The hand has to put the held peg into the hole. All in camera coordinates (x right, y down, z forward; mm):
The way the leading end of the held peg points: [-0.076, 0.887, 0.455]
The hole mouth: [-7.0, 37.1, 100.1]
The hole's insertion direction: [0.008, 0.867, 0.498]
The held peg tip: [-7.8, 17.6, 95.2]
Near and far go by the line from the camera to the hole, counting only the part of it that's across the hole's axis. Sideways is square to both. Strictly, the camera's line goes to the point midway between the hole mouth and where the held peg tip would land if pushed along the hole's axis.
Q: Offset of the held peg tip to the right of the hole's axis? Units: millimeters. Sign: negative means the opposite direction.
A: 0.0
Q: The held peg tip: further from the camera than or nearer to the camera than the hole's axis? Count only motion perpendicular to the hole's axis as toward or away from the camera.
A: Further
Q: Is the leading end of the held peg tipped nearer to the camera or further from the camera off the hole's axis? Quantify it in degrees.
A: Nearer, 2 degrees
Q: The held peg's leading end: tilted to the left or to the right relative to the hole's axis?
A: Left
